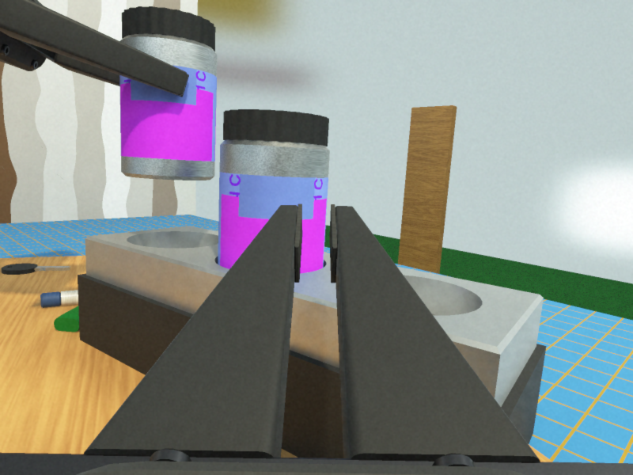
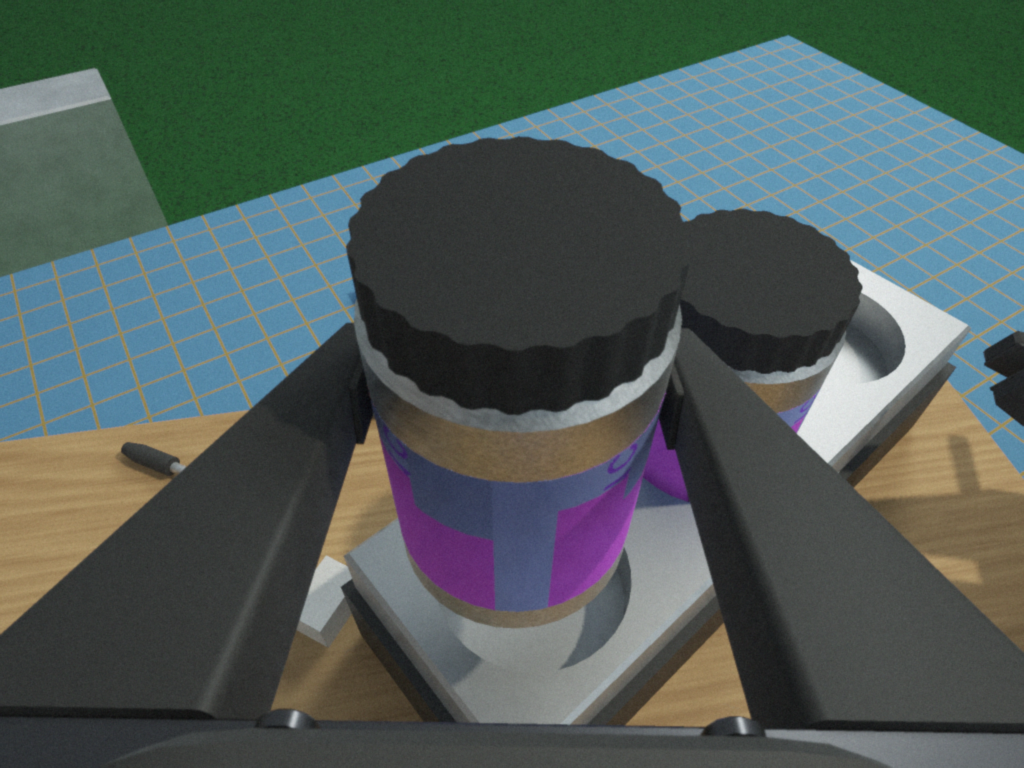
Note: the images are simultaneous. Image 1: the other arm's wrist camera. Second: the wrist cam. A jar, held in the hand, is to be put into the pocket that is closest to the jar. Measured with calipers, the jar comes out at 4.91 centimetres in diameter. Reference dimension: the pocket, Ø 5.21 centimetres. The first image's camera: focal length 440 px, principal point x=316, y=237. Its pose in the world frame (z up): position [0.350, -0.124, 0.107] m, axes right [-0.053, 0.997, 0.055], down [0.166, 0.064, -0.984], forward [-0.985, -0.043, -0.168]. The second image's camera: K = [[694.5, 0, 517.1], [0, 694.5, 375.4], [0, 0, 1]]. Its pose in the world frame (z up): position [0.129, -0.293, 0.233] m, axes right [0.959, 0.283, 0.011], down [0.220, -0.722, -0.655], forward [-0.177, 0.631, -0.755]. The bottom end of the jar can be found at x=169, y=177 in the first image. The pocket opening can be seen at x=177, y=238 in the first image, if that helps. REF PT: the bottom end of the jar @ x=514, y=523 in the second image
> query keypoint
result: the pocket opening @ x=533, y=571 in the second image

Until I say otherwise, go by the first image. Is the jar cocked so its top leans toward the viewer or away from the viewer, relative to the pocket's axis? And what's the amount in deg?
0°

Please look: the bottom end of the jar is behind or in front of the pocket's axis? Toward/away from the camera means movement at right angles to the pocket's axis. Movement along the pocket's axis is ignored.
Behind

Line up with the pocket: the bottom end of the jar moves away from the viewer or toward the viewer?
Toward

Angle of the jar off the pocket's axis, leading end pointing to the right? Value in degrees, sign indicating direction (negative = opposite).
0
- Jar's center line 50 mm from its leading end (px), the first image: x=169, y=83
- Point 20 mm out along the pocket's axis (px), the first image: x=177, y=203
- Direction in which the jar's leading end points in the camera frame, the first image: [-0.06, 0.98, 0.17]
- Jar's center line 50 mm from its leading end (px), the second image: x=516, y=376
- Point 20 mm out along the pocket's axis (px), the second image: x=535, y=534
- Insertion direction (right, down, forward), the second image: [-0.01, 0.66, 0.76]
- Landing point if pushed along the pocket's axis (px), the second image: x=513, y=587
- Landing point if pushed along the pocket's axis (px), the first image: x=169, y=237
